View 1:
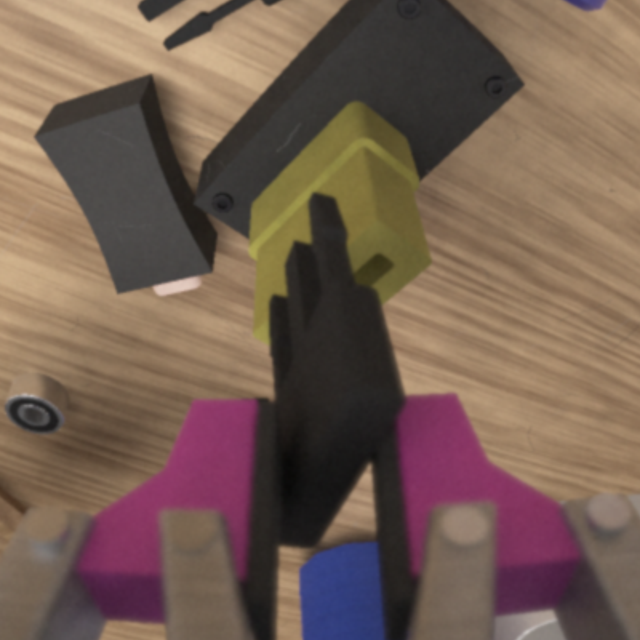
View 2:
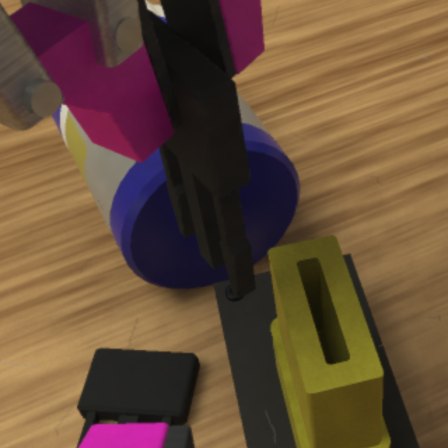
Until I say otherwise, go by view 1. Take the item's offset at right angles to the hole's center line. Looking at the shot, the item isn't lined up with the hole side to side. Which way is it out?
Left

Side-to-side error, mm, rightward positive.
-6.5 mm

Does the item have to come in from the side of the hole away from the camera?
No

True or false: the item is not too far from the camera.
True

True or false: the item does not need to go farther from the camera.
False

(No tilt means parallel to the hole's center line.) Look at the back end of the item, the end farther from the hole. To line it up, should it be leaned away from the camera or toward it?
Away

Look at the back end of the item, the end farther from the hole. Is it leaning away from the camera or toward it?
Toward it

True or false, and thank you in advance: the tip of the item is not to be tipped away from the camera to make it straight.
True

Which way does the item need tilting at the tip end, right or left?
Right

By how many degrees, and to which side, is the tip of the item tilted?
3° to the left

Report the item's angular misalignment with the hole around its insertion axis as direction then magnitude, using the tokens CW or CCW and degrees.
CCW 21

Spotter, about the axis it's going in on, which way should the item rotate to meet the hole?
Clockwise

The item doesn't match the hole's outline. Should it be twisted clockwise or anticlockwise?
clockwise

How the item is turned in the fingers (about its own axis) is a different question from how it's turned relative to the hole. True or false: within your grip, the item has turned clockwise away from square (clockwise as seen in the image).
True
